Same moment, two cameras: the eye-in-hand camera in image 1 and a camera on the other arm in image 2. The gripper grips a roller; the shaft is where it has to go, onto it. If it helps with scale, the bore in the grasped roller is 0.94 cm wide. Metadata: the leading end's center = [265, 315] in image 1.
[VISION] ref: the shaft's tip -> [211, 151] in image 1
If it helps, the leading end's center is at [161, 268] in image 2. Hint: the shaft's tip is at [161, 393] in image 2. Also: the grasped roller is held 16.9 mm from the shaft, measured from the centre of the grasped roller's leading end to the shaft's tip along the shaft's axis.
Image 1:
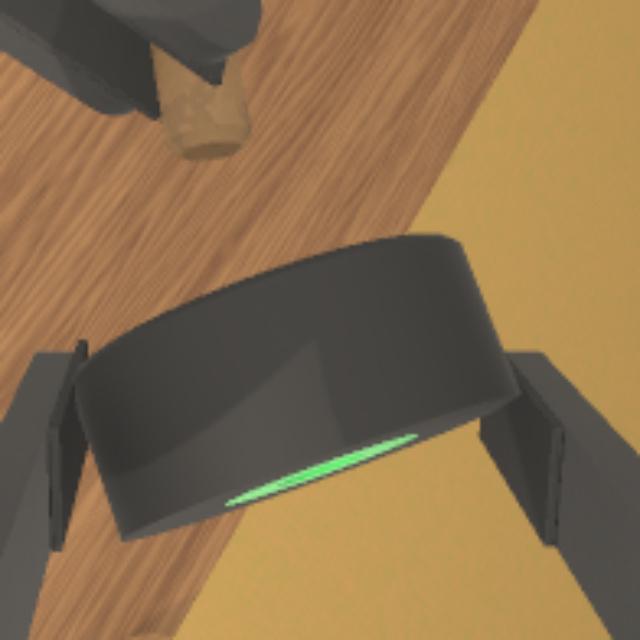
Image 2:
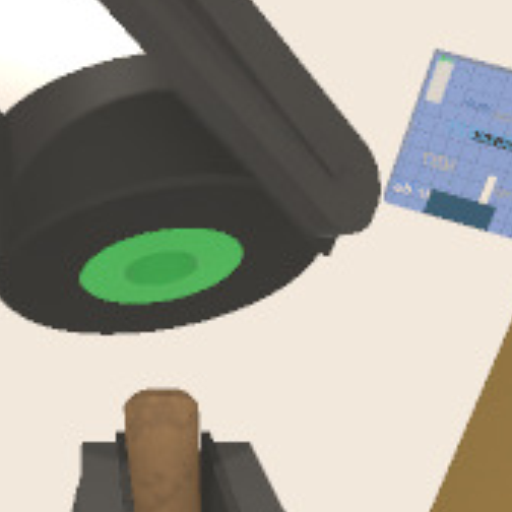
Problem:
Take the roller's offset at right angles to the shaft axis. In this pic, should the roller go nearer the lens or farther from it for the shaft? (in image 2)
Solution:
Nearer
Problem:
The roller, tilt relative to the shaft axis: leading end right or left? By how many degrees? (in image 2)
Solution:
right, 8°
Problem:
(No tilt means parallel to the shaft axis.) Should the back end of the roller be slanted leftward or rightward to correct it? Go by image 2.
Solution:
It should be slanted rightward.
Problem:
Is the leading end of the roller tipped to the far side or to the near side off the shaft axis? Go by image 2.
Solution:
near side
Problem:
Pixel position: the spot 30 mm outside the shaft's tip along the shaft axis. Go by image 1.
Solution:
[259, 444]
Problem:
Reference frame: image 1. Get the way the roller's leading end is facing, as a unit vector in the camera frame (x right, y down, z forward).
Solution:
[-0.34, -0.93, 0.16]
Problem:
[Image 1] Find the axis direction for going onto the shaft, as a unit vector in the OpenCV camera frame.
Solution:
[-0.16, -0.98, 0.15]
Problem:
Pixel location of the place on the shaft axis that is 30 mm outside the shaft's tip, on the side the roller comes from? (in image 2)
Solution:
[158, 156]
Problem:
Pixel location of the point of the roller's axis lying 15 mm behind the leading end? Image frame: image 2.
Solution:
[143, 163]
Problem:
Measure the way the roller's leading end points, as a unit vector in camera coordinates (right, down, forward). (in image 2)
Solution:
[0.14, 0.94, -0.30]
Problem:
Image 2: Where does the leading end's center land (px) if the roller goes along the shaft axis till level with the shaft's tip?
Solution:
[163, 401]
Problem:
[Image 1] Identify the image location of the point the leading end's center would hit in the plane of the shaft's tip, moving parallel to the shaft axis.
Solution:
[238, 156]
